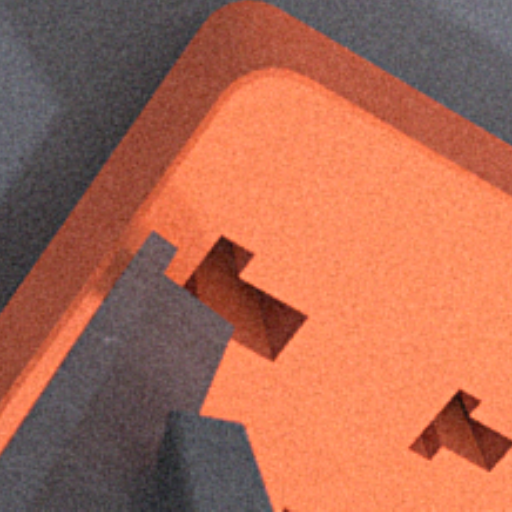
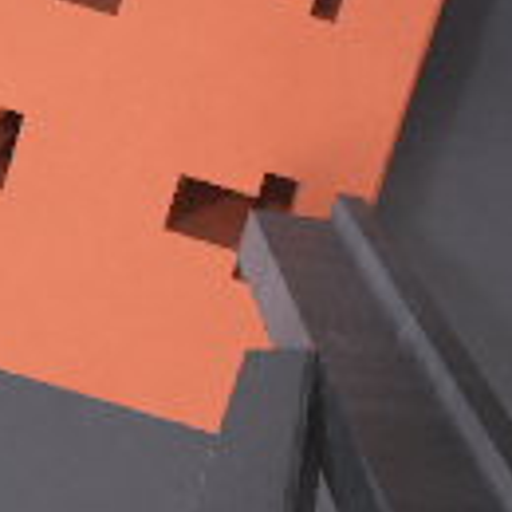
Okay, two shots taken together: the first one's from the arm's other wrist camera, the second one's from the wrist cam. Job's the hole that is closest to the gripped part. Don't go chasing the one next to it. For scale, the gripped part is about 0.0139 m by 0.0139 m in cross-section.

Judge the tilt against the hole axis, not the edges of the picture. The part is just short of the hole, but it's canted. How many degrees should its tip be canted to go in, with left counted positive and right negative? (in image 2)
-19°

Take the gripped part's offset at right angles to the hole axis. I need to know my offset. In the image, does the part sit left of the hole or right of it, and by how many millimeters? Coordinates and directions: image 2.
Right of it, 8.8 mm

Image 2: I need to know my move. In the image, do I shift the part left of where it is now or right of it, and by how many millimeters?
Left of it, 8.8 mm

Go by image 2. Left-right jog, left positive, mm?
8.8 mm
